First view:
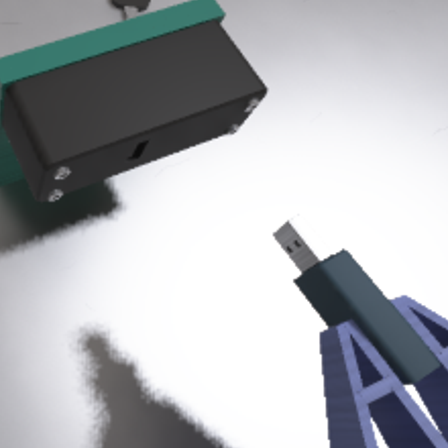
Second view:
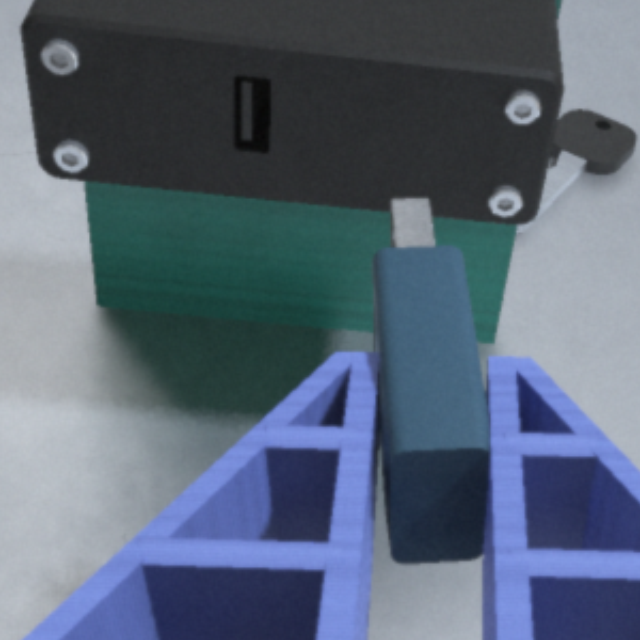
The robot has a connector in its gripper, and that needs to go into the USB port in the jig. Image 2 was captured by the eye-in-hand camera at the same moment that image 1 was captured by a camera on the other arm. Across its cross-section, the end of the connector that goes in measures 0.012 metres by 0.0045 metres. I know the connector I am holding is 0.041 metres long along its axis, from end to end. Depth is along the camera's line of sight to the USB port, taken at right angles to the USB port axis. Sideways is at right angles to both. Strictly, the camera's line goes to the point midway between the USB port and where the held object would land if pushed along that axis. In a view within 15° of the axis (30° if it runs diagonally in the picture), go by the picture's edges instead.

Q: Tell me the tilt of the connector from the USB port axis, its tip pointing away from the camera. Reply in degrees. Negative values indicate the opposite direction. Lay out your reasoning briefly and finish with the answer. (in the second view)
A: If it were straight, the connector would be seen about 39° from end-on
It's seen about 38° from end-on
Its rear end leans 39 - 38 = 1° nearer to the camera, so its tip points further from the camera
Final answer: 1
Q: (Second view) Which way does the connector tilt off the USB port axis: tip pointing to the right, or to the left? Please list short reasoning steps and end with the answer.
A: Tip at [409, 238]
30 mm back along its center line: [429, 421]
If it were straight, that would be at [398, 424]
The difference has a component of 30.0 px to the right
At about 9.85 px/mm, that's 30.0 / 9.85 = 3.0 mm
Its rear end leans asin(3.0 / 30) = 6° that way, so its tip points to the left
Final answer: Left
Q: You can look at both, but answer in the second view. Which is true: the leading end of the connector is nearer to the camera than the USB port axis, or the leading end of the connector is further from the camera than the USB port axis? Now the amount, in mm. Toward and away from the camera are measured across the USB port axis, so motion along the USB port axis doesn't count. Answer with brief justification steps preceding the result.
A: The second view: tip at [409, 238], USB port at [252, 115]
The first view: tip at [284, 224], USB port at [136, 151]
Let g be the gap along the axis, d the offset away from the second view's camera, and s the offset to the right in the second view
s ≈ 22.2 mm
In the second view it looks 9.4 mm out along the axis: 0.56 g + 0.82 d - 0.09 s = 9.4
In the first view it looks 34.6 mm out along the axis: 0.95 g + 0.26 d + 0.14 s = 34.6
Solving: g = 36.1 mm, d = -10.7 mm
Final answer: 10.7 mm nearer
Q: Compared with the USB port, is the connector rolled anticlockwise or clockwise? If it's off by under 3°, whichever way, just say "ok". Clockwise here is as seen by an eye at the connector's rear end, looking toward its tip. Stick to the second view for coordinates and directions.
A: Anticlockwise
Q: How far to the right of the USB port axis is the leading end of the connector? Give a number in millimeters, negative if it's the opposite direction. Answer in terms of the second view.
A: 22.2
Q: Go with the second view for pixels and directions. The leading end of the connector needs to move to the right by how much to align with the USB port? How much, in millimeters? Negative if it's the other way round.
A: -22.2
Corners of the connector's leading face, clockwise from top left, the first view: [270, 234], [286, 220], [300, 212], [283, 227]
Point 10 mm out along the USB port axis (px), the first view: [153, 180]
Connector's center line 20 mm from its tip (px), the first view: [340, 293]
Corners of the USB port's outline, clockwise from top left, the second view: [234, 74], [271, 78], [269, 154], [234, 150]
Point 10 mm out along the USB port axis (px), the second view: [243, 156]
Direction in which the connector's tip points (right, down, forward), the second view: [-0.09, -0.69, 0.72]
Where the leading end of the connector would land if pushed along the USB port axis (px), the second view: [418, 76]
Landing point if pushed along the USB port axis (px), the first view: [212, 113]
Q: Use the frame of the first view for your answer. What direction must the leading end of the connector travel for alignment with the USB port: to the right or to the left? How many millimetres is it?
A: 24.5 mm left
